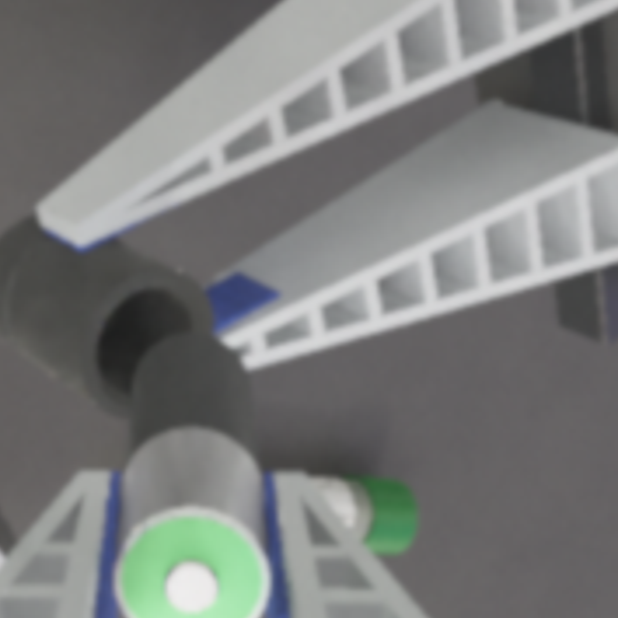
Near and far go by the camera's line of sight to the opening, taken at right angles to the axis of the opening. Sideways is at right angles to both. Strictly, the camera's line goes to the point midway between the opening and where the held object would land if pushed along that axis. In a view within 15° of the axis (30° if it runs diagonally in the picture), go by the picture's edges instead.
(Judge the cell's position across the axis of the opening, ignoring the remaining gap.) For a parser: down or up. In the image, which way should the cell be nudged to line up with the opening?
up
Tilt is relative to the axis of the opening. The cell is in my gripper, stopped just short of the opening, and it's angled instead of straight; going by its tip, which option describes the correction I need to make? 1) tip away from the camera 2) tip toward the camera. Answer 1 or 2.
2
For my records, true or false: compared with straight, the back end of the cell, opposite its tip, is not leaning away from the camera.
True
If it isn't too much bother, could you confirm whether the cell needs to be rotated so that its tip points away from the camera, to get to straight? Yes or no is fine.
No
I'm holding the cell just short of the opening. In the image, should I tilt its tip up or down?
Down
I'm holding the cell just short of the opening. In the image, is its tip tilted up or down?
Up
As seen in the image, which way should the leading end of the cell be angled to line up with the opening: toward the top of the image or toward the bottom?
bottom
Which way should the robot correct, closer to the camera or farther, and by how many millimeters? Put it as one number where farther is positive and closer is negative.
+1.5 mm
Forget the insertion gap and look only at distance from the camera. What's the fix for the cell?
Move it away from the camera.
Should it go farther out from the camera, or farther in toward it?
Farther out from the camera, 1.5 mm.
